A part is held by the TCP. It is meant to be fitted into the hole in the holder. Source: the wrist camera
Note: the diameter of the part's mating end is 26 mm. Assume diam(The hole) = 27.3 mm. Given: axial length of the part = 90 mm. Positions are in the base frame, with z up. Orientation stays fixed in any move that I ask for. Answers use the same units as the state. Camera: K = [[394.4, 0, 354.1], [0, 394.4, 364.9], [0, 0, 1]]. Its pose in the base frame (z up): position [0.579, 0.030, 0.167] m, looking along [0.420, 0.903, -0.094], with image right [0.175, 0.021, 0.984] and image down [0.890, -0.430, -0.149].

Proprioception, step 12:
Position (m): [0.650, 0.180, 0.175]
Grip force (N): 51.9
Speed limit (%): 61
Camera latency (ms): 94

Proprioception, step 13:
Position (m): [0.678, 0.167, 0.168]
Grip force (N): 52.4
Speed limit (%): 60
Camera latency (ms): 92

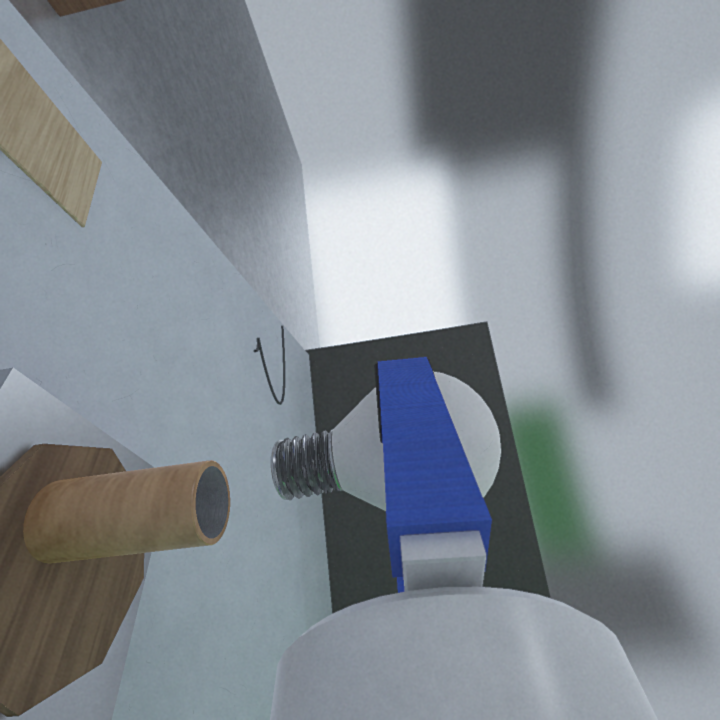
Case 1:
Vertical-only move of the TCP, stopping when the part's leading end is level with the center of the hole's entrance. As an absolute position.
[0.678, 0.167, 0.143]
